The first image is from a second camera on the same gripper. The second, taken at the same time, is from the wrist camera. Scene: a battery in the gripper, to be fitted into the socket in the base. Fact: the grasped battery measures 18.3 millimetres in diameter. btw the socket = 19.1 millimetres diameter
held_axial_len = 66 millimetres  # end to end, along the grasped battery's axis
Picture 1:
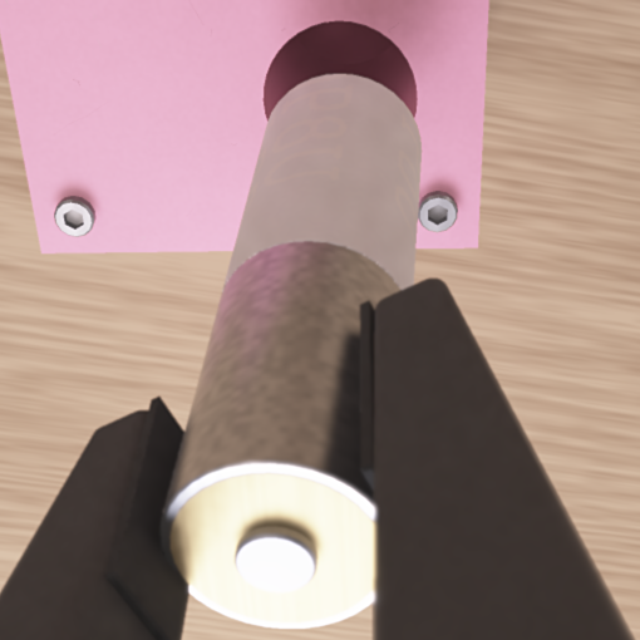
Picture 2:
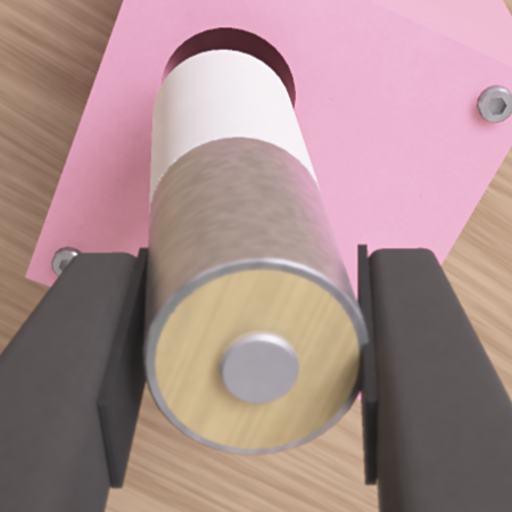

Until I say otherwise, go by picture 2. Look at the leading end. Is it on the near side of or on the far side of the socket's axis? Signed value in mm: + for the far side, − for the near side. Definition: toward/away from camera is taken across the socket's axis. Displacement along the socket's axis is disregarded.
-1.3

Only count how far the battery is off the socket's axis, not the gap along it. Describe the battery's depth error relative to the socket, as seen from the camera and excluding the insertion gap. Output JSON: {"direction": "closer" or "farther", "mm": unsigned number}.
{"direction": "closer", "mm": 1.3}

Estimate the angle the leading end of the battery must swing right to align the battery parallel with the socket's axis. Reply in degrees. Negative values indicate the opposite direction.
5

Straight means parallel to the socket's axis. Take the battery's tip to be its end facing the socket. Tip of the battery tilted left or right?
Left

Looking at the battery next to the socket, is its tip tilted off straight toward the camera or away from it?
Its tip is tilted off away from the camera.

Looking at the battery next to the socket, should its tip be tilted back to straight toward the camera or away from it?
Its tip should be tilted back toward the camera.
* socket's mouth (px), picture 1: (340, 100)
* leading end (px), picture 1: (342, 148)
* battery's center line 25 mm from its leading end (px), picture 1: (323, 266)
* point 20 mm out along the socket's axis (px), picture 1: (336, 162)
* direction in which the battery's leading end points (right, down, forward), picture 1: [0.07, -0.68, 0.73]
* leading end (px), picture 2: (223, 119)
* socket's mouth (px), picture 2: (228, 94)
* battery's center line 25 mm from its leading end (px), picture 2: (232, 187)
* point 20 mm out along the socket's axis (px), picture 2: (220, 151)
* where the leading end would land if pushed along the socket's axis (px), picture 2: (228, 85)
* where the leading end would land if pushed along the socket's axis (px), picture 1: (345, 109)
